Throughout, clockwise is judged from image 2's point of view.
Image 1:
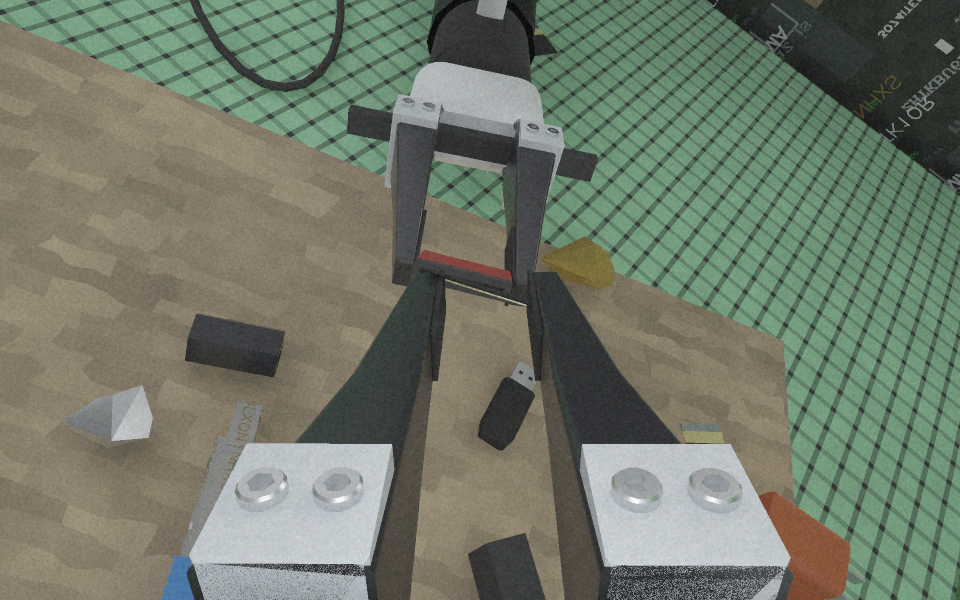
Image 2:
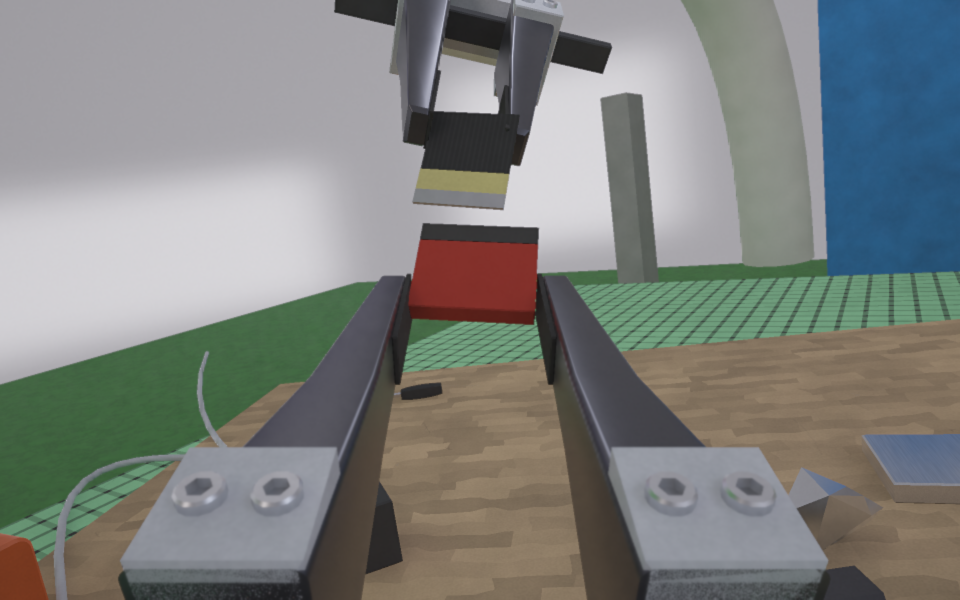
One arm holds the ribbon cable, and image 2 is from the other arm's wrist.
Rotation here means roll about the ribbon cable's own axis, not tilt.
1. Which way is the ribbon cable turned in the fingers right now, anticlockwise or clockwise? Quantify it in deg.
anticlockwise, 18°
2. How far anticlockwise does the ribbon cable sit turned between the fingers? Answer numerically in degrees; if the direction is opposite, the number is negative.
18
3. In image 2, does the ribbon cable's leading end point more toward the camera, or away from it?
toward
